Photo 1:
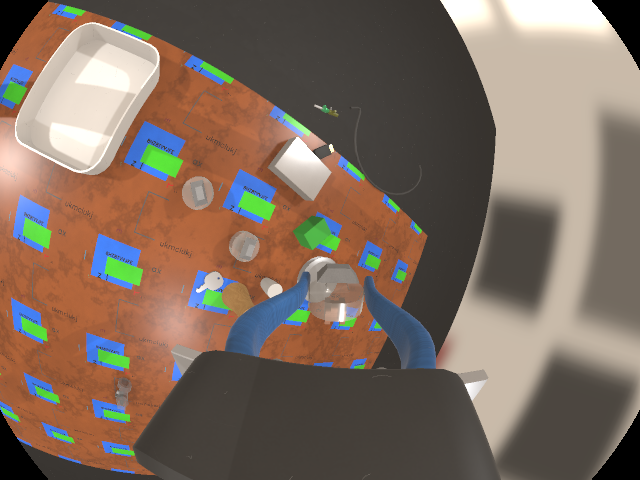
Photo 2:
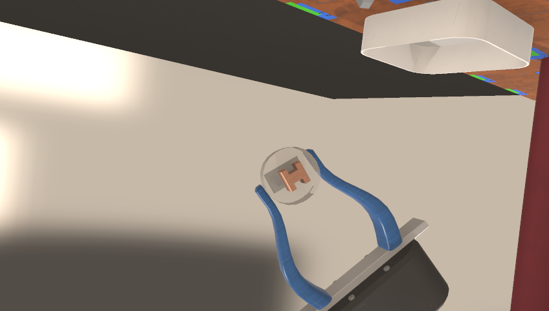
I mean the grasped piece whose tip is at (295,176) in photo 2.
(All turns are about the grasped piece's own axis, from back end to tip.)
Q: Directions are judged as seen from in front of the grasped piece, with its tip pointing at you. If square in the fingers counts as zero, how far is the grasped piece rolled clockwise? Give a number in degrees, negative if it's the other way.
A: 7
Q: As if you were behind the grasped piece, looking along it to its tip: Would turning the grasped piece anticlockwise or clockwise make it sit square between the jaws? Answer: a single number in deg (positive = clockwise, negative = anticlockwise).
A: 7
